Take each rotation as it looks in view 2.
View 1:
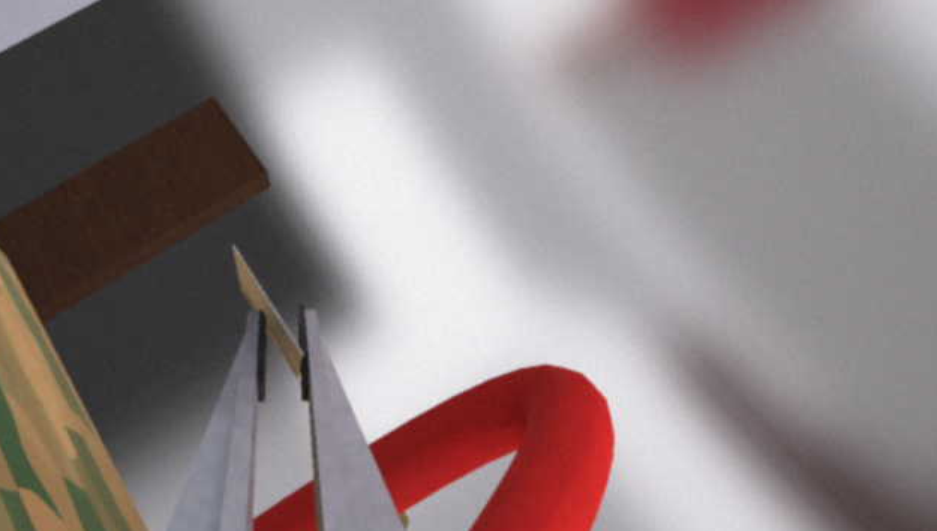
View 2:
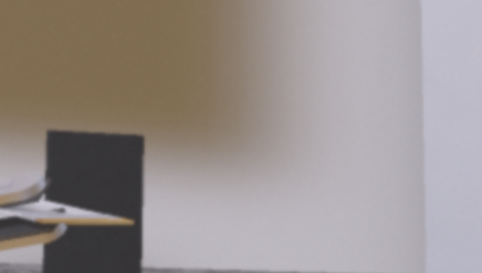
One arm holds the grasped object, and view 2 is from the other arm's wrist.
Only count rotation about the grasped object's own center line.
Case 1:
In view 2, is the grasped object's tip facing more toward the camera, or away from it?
toward

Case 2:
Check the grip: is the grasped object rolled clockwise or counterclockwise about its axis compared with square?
clockwise
